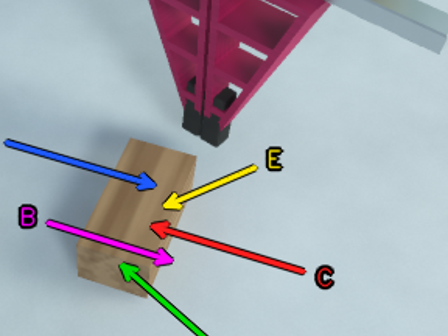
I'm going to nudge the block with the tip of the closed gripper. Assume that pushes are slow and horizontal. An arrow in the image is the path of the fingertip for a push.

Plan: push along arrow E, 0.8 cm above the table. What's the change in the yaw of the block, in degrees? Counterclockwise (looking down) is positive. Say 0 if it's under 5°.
13
